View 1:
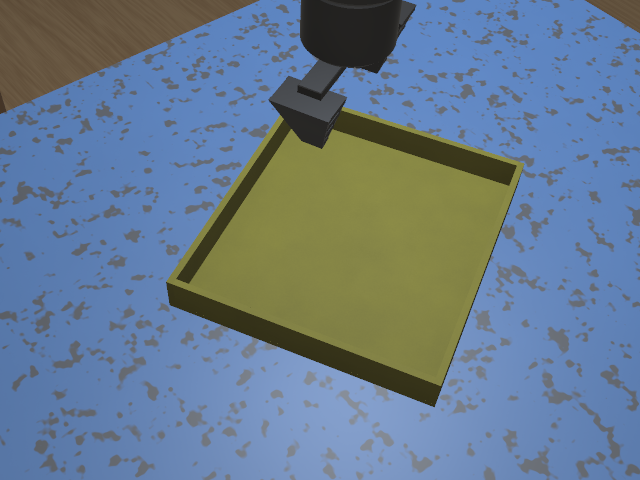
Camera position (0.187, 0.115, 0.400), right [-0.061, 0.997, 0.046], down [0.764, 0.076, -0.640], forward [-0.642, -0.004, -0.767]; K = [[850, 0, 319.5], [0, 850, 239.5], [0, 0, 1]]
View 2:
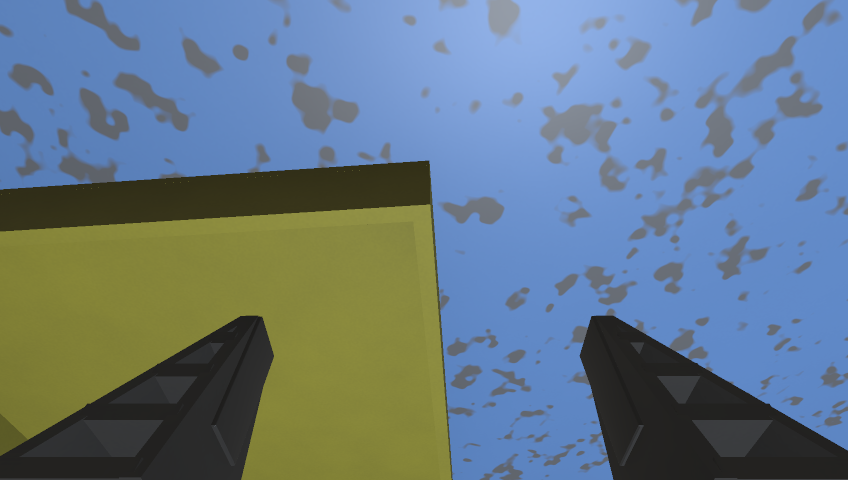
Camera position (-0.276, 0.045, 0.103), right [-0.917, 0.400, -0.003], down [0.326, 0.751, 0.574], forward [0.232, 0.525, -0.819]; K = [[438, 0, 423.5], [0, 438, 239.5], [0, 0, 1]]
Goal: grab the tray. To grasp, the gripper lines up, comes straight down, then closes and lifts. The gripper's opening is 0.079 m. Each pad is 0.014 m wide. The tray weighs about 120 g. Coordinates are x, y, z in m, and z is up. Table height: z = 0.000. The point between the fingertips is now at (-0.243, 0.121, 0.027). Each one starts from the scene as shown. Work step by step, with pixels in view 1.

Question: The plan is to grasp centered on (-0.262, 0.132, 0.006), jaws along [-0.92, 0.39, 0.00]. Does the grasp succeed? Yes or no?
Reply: Open fingertips: (332, 145) and (380, 78)
Their height above the table: 0.006 m
Way in: clear.
The fingers overlap it by 0.016 m from their tips.
Width at the pads: 0.003 m
Once gripped, the pads press on it head-on.
Weight: about 120 g
Center of mass: (356, 236), 0.096 m horizontally from the middle of where it's gripped
The pads can hold that.
Answer: Yes

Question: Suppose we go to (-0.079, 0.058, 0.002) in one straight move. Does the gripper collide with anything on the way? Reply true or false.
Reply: Path of the gripper's tip: (342, 103) to (214, 324)
Height above the table: 0.027 m to 0.002 m
After 0.037 m, a finger hits the tray at (346, 107).
Answer: true

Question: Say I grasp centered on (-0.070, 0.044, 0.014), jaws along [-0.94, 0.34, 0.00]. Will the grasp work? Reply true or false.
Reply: Open fingertips: (148, 380) and (220, 270)
Their height above the table: 0.014 m
Way in: clear.
The fingers overlap it by 0.008 m from their tips.
Width at the pads: 0.004 m
Once gripped, the pads press on it head-on.
Weight: about 120 g
Center of mass: (356, 236), 0.104 m horizontally from the middle of where it's gripped
The pads can hold that.
Answer: true

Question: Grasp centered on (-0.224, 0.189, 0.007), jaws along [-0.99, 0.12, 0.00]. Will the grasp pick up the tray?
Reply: Open fingertips: (435, 196) and (446, 114)
Their height above the table: 0.007 m
Way in: clear.
The fingers overlap it by 0.015 m from their tips.
Width at the pads: 0.007 m
Once gripped, the pads press on it head-on.
Weight: about 120 g
Center of mass: (356, 236), 0.091 m horizontally from the middle of where it's gripped
The pads can hold that.
Answer: Yes.

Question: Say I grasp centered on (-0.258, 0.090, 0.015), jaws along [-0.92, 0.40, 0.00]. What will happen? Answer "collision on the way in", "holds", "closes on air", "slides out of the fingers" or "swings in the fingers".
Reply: Open fingertips: (268, 134) and (322, 67)
Their height above the table: 0.015 m
Way in: a finger hits the tray at (270, 128).
Answer: collision on the way in

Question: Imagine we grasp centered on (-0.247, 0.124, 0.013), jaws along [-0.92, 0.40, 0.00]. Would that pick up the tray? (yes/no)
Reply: Open fingertips: (319, 152) and (369, 83)
Their height above the table: 0.013 m
Way in: clear.
The fingers overlap it by 0.009 m from their tips.
Width at the pads: 0.004 m
Once gripped, the pads press on it head-on.
Weight: about 120 g
Center of mass: (356, 236), 0.097 m horizontally from the middle of where it's gripped
The pads can hold that.
Answer: yes

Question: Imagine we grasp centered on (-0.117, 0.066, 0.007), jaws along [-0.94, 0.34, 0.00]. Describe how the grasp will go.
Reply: Open fingertips: (204, 316) and (266, 220)
Their height above the table: 0.007 m
Way in: clear.
The fingers overlap it by 0.015 m from their tips.
Width at the pads: 0.004 m
Once gripped, the pads press on it head-on.
Weight: about 120 g
Center of mass: (356, 236), 0.103 m horizontally from the middle of where it's gripped
The pads can hold that.
Answer: It's held firmly, and lifts cleanly.

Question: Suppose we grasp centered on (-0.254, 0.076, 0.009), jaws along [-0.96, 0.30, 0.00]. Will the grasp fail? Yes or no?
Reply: Open fingertips: (253, 145) and (298, 75)
Their height above the table: 0.009 m
Way in: a finger hits the tray at (262, 141).
Answer: Yes
